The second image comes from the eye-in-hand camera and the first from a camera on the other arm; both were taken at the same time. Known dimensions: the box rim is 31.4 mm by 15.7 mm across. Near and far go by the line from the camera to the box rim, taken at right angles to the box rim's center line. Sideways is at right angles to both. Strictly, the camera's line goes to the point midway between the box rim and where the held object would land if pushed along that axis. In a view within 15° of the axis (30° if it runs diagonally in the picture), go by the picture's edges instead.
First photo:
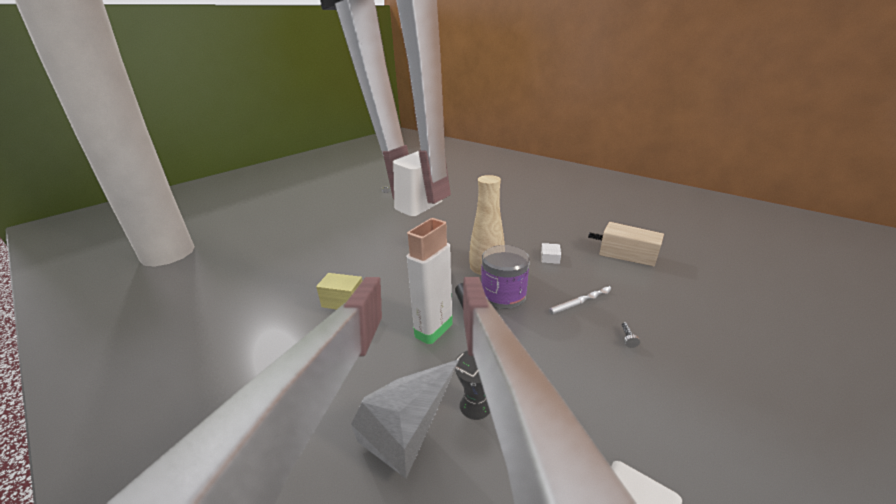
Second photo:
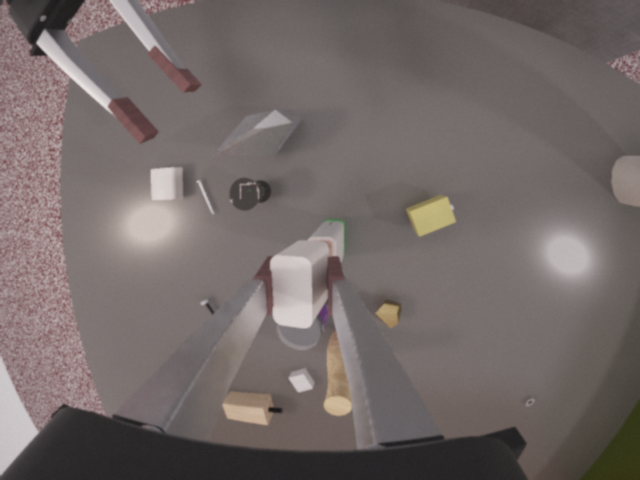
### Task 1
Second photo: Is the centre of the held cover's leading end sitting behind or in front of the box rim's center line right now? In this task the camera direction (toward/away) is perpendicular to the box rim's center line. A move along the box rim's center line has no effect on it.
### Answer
In front
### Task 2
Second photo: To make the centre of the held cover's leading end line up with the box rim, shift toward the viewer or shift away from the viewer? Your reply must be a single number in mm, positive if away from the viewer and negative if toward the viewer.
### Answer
6.3
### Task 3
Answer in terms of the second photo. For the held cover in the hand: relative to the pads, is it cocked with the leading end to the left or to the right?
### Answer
Right
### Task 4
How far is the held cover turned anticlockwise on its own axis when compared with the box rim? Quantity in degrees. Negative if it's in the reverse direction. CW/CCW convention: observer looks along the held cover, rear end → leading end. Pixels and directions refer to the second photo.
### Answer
-1
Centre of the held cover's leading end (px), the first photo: (419, 204)
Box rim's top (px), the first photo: (427, 227)
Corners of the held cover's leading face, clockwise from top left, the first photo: (392, 208), (424, 192), (444, 200), (413, 217)
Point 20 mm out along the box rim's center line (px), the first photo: (425, 203)
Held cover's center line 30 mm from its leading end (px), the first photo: (419, 164)
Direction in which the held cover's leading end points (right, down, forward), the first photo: [-0.05, 0.82, 0.58]
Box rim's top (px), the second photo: (317, 270)
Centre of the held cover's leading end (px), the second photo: (311, 271)
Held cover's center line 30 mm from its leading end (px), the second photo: (294, 289)
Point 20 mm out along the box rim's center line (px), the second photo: (312, 281)
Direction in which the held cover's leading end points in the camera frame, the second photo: [0.26, -0.20, 0.95]
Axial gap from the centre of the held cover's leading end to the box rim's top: 22.1 mm
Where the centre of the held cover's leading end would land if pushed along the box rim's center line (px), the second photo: (317, 260)
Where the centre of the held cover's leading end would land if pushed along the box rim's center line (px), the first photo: (421, 230)
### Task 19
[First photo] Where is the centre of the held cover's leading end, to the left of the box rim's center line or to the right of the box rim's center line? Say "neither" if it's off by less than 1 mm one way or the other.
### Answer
Left
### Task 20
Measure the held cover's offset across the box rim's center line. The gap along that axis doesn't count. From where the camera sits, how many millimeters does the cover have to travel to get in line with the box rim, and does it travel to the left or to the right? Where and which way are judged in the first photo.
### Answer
4.8 mm, to the right
